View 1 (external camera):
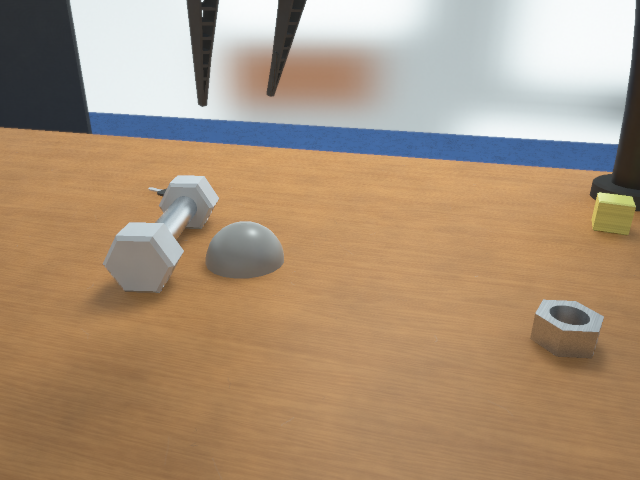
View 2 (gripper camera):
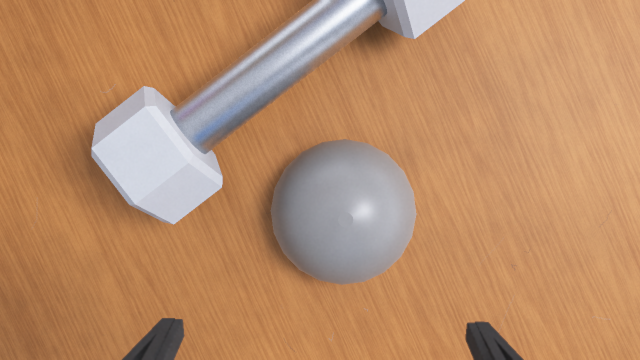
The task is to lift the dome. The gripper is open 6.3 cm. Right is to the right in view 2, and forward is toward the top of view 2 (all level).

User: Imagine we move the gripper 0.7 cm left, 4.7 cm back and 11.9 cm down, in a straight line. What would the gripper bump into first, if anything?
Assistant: Nothing

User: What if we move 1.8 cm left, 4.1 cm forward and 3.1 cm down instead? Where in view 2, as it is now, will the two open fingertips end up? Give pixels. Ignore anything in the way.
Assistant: (146, 145) and (373, 147)

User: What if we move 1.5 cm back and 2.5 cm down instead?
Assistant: (209, 352) and (440, 355)
